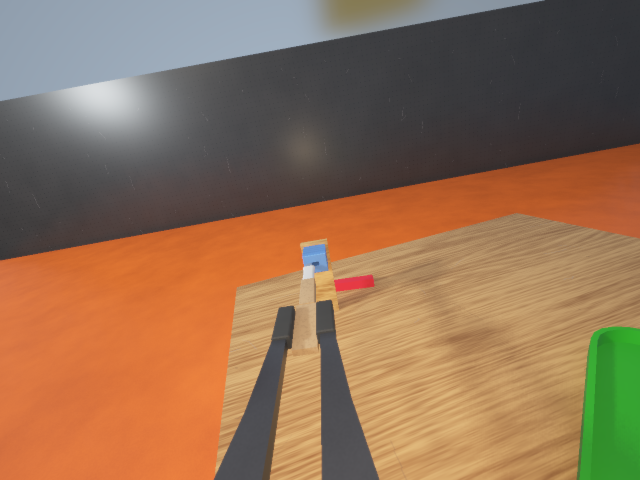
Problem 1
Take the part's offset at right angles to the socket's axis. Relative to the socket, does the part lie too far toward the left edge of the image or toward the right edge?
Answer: It lies too far toward the left edge.
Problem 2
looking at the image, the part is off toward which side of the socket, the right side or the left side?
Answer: the left side
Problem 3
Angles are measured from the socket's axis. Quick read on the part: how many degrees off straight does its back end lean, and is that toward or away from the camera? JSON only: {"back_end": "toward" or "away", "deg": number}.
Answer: {"back_end": "away", "deg": 3.0}
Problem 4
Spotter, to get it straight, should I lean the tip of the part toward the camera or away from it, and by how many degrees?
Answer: Away from the camera, 3.0°
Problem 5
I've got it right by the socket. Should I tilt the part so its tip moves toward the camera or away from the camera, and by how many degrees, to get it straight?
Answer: Tip away from the camera, 3.0°
